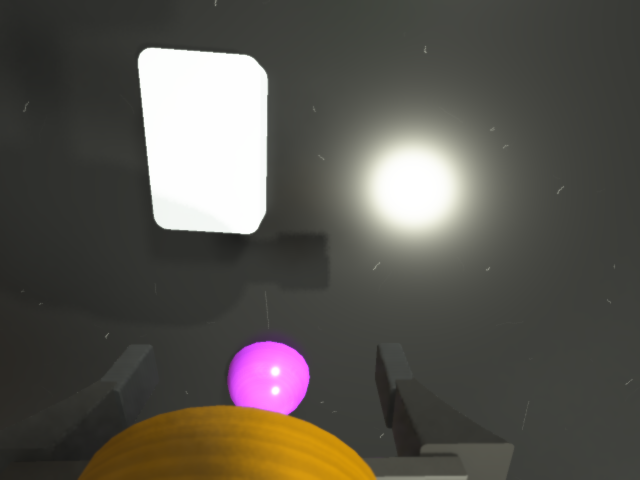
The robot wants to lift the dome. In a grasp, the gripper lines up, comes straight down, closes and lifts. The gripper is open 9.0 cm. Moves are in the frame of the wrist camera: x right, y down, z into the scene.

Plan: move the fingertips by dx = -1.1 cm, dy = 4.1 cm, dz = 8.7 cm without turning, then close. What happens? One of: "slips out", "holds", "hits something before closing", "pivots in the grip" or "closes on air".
holds

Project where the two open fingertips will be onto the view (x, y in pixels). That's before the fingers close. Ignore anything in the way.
[203, 375] and [337, 374]
